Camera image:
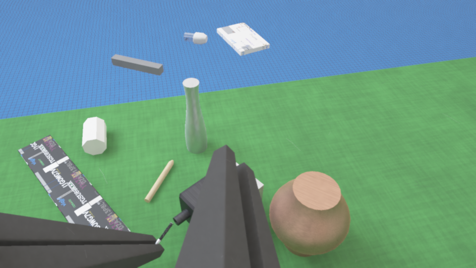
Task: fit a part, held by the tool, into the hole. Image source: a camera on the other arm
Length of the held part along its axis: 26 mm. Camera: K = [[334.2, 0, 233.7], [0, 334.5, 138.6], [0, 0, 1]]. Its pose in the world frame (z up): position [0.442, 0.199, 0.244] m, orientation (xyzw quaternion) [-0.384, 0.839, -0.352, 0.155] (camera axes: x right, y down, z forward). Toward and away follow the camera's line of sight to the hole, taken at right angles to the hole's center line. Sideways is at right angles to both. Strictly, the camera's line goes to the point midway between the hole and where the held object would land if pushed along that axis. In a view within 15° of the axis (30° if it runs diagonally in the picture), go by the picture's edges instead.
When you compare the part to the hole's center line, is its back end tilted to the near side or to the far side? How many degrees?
Can't tell exactly from this view: probably between 2 deg to the far side and 43 deg to the far side. I'd look again from closer, or from another side.
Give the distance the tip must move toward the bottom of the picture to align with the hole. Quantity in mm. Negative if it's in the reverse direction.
+0.8
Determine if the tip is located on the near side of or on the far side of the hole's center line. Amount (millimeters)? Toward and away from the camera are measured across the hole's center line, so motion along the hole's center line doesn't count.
Hard to tell from this view: probably between 12.0 mm to the near side and 1.0 mm to the far side. I'd look again from closer, or from another side.
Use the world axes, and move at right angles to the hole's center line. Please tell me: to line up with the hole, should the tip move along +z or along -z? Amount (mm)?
-z, 3.1 mm
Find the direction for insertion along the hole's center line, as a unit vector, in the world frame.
[0.04, -1.00, 0.00]
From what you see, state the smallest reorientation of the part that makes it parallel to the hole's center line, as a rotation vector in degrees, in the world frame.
[17, 1, -12]
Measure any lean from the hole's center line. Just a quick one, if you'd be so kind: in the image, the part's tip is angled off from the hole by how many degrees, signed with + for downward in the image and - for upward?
-18°
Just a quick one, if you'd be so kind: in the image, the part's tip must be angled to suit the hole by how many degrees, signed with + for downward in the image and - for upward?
+18°
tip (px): (172, 223)
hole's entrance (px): (175, 221)
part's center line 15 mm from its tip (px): (159, 240)
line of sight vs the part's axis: 86 deg
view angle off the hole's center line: 76 deg
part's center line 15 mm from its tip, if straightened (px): (154, 235)
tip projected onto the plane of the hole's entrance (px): (175, 220)
